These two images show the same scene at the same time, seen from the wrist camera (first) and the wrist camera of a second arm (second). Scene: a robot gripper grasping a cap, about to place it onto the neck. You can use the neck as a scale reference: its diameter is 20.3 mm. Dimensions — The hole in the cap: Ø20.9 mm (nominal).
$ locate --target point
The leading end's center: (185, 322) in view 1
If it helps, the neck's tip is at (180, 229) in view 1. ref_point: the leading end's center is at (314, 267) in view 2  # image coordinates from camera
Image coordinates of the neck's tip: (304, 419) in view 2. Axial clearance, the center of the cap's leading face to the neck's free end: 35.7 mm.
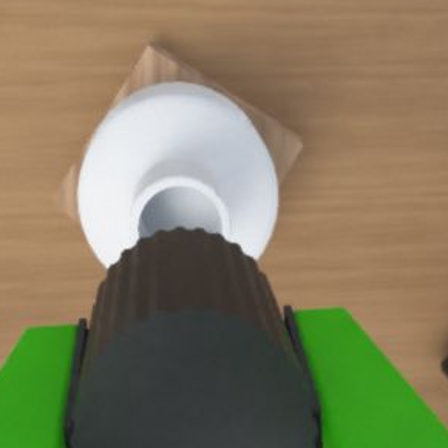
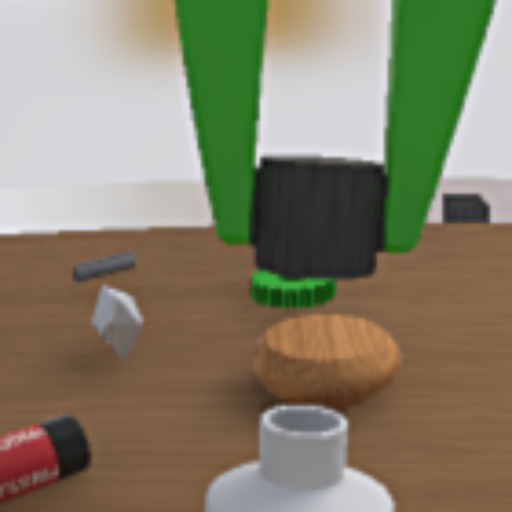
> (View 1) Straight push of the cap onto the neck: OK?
Yes. It's lined up and straight, so push it straight on.
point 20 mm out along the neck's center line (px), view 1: (183, 274)
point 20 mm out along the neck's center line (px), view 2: (309, 336)
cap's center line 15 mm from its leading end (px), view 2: (319, 200)
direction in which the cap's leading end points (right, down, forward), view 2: [-0.08, 0.95, 0.29]
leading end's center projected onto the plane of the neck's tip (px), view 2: (305, 420)
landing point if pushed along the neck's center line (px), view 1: (179, 229)
